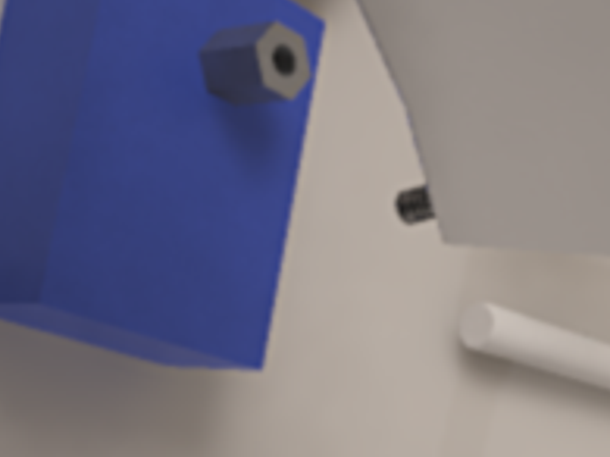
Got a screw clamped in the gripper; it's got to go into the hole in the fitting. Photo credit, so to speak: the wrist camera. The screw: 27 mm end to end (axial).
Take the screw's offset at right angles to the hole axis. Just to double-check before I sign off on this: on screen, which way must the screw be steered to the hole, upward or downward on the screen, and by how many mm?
Upward, 19 mm
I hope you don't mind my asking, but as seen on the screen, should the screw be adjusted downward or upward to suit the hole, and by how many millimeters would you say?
Upward, 19 mm
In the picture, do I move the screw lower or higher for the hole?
Move it higher in the picture.
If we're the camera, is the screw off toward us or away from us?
toward us
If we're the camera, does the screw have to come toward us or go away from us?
away from us
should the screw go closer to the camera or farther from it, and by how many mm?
farther from the camera, 21 mm
